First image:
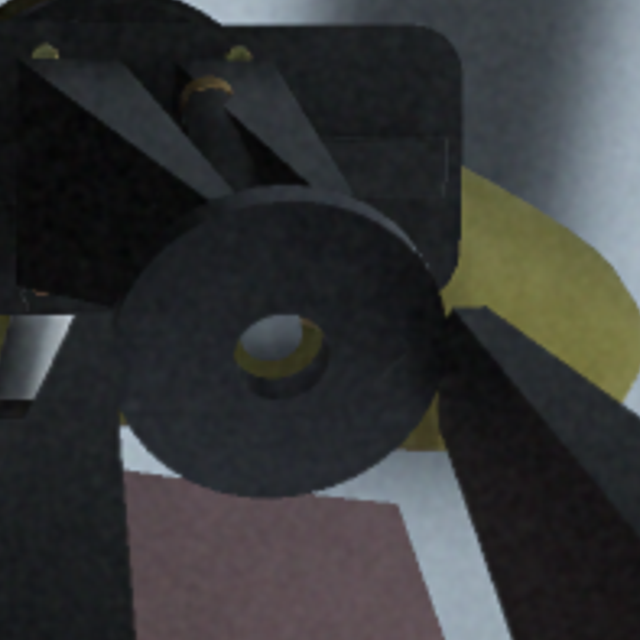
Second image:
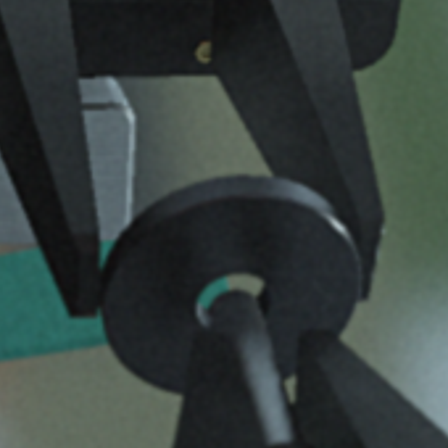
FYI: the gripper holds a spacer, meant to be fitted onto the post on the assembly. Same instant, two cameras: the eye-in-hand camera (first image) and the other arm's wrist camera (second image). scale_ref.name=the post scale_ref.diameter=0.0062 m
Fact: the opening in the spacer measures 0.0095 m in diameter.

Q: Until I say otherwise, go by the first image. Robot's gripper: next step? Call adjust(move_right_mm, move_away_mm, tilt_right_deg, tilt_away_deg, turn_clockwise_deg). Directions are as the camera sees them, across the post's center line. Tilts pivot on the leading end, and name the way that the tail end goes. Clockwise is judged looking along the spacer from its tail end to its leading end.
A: adjust(-0.4, -0.1, 0, 0, 0)
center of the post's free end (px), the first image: (271, 334)
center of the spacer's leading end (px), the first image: (275, 337)
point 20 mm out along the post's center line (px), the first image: (299, 435)
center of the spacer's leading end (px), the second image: (234, 304)
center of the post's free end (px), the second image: (232, 308)
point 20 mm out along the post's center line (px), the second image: (203, 216)
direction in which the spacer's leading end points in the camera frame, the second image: [0.13, 0.39, -0.91]
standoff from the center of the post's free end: 1 mm
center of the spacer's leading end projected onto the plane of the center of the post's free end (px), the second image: (235, 308)
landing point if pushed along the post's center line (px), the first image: (275, 334)

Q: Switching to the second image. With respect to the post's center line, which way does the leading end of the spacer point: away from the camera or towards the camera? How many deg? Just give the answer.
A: 0.2 degrees towards

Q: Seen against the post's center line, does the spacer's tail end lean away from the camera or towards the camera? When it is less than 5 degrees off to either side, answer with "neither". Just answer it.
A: neither
